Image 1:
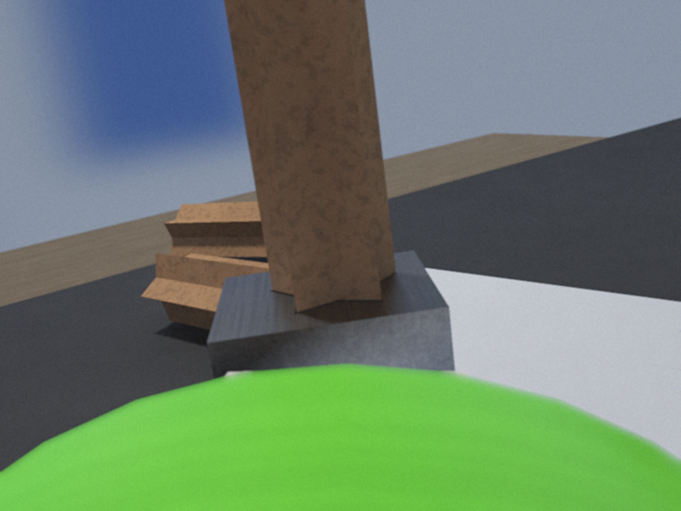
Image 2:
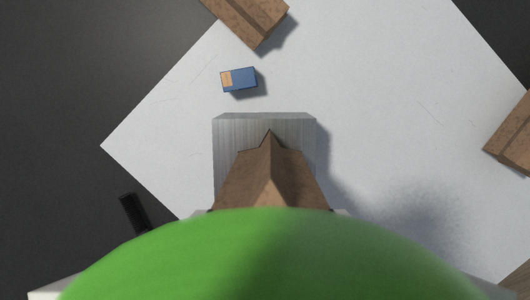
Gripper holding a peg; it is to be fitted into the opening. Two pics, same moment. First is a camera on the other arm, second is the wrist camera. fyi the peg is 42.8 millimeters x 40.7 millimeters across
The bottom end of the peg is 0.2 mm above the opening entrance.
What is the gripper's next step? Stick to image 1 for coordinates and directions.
It's lined up and straight, so push it straight in.
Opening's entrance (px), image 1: x=334, y=288
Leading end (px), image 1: x=335, y=287
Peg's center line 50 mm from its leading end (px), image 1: x=314, y=137
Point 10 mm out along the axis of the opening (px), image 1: x=330, y=259
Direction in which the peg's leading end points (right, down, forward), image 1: [0.13, 0.95, 0.28]
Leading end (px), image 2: x=270, y=161
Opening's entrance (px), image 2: x=269, y=162
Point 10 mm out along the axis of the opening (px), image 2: x=269, y=165
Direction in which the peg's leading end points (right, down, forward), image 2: [0.01, -0.18, 0.98]
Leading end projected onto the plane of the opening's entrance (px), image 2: x=270, y=161
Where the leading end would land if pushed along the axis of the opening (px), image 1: x=335, y=287

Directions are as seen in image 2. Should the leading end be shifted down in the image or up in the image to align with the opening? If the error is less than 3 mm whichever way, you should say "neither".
neither

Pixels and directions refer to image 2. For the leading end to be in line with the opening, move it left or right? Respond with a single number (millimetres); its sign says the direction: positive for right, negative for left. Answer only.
-0.3
